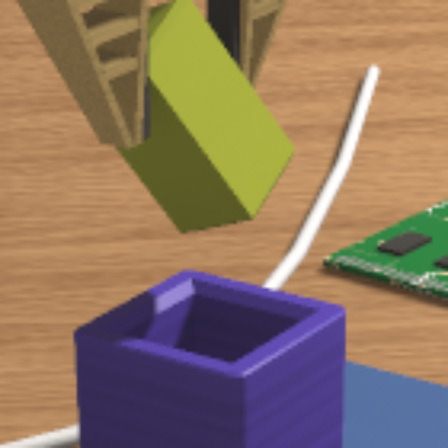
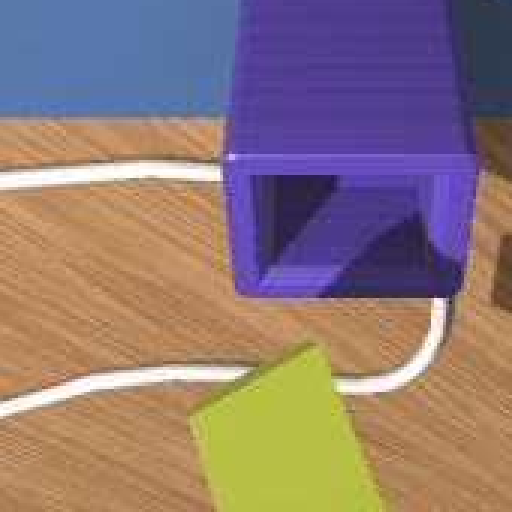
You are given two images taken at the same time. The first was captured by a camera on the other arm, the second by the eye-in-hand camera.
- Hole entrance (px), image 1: (211, 319)
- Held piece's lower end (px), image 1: (241, 196)
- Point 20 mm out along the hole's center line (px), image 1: (209, 187)
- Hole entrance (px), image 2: (348, 233)
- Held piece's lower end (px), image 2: (251, 374)
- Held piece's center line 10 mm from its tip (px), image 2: (287, 478)
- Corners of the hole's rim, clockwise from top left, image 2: (263, 182), (436, 182), (426, 278), (269, 278)
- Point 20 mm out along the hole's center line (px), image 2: (352, 416)
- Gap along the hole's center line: 15 mm
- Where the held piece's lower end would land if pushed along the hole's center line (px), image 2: (260, 242)
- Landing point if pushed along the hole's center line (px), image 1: (241, 292)
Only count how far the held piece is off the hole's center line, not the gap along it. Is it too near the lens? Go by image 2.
No
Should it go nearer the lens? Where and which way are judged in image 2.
Yes
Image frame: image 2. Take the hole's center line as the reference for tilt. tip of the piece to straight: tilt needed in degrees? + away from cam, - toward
+23°
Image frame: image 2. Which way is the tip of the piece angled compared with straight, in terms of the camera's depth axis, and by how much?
Toward the camera, 23°
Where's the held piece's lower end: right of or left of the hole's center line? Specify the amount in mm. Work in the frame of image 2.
11 mm left
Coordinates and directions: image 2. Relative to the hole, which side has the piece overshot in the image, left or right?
Left
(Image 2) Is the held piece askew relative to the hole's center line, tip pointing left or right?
Left
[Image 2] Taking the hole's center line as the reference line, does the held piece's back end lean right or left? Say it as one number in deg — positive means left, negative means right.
-26
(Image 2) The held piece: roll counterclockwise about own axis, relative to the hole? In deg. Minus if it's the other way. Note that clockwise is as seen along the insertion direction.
0
